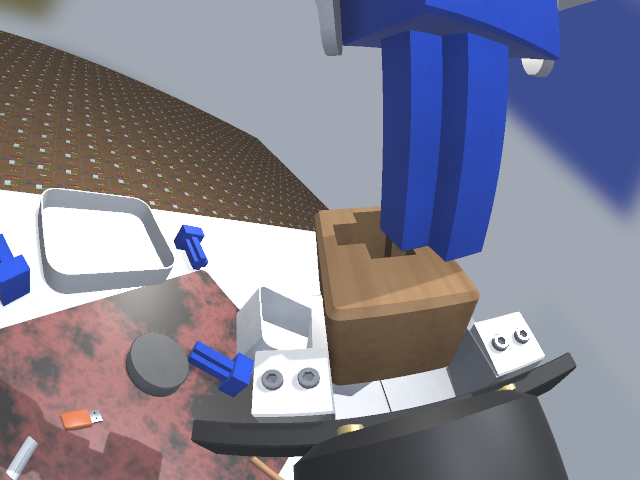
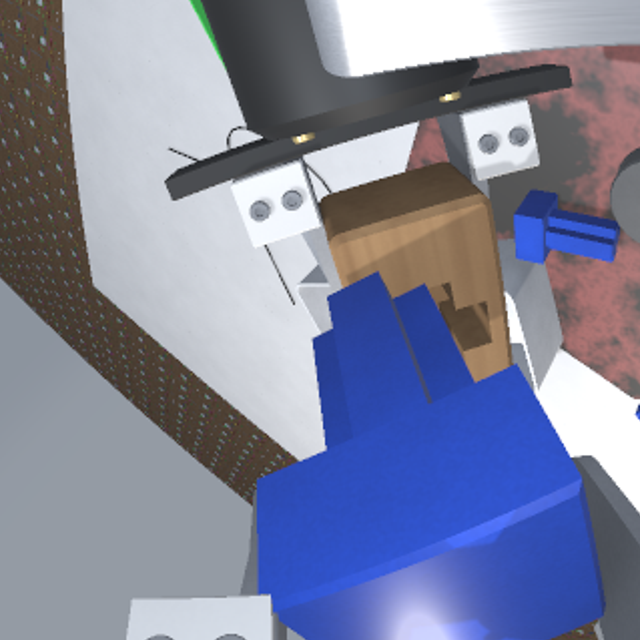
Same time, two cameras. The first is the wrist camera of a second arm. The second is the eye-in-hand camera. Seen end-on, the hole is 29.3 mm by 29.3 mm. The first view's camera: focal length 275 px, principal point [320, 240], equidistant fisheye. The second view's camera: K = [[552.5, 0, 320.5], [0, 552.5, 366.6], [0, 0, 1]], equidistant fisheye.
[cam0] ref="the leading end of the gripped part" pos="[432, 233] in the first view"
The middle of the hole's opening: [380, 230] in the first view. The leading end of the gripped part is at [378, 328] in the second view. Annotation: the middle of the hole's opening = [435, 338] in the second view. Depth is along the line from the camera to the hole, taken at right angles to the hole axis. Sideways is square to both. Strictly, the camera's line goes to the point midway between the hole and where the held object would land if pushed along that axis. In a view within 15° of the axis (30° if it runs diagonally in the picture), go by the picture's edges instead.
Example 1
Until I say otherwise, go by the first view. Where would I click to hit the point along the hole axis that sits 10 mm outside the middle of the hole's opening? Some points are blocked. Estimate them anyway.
[382, 201]

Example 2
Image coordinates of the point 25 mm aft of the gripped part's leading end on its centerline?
[443, 148]

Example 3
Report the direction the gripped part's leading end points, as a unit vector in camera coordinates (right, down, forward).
[0.05, 0.86, 0.51]

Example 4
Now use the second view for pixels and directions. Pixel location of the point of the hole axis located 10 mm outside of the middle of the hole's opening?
[445, 361]

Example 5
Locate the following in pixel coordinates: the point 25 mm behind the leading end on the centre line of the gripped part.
[399, 395]

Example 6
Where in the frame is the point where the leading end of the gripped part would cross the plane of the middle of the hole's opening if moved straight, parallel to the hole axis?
[376, 321]

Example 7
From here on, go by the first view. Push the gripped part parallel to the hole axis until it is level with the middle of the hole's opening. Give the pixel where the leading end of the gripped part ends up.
[431, 243]

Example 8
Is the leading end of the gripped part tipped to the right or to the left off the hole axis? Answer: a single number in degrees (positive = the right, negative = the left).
0

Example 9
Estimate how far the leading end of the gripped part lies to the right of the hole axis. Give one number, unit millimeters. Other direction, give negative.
+16

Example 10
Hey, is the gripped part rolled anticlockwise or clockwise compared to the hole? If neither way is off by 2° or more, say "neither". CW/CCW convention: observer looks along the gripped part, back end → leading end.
anticlockwise

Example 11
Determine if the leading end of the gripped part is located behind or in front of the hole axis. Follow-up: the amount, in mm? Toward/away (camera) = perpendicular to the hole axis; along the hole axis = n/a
in front, 4 mm

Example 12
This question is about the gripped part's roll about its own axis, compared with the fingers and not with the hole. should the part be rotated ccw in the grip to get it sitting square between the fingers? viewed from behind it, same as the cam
no

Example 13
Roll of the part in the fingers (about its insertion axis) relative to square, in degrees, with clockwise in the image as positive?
-26°

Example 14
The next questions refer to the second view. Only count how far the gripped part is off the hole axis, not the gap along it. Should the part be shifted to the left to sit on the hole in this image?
No

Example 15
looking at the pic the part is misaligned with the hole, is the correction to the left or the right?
to the right
